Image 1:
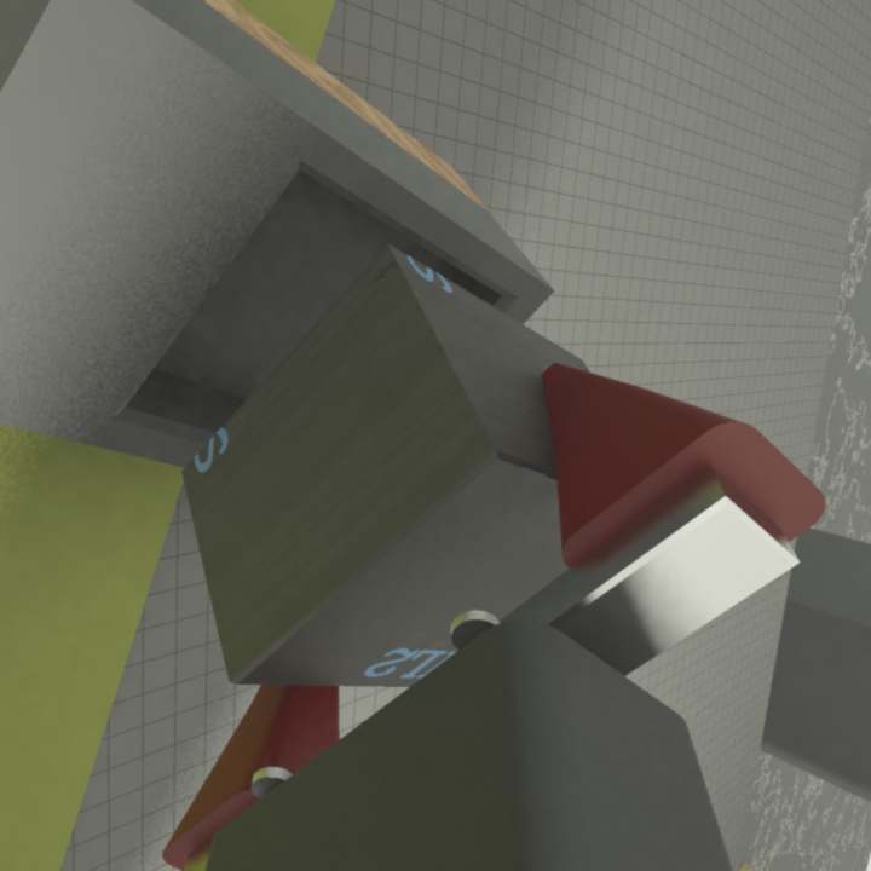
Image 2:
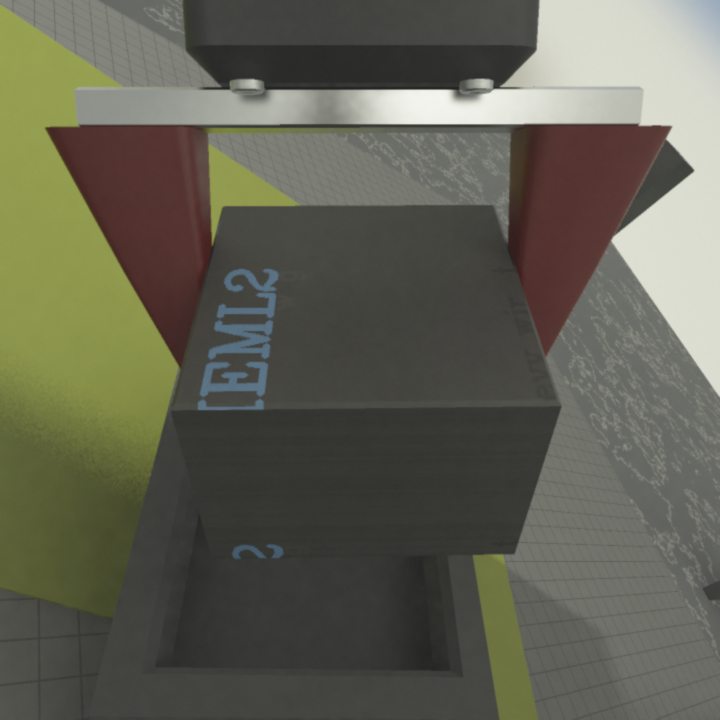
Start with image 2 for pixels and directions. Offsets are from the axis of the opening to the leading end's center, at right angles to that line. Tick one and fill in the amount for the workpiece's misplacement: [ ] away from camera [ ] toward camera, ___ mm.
Away from camera, 5.0 mm

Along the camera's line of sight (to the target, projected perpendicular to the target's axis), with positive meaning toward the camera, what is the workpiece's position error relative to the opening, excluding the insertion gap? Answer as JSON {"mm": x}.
{"mm": -5.0}

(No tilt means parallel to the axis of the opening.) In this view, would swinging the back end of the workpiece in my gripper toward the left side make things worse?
Yes

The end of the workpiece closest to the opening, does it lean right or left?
It leans right.

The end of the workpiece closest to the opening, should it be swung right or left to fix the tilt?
It should be swung left.

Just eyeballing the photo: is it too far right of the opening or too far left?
It's too far right.
